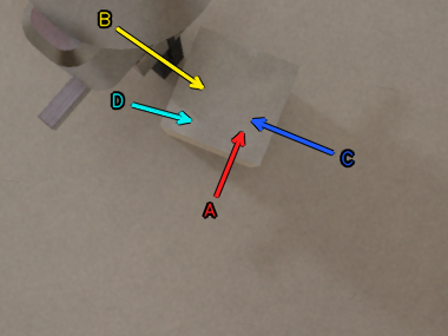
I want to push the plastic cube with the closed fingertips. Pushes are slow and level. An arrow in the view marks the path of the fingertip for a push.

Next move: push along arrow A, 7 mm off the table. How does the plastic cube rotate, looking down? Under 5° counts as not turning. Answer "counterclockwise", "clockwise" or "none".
counterclockwise
